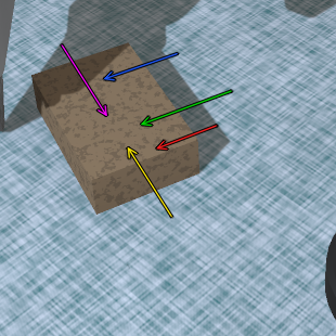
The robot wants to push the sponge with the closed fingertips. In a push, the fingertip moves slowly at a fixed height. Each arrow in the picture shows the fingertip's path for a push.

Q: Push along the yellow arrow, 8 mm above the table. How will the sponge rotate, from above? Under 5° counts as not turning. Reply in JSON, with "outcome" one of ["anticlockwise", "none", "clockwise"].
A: {"outcome": "none"}
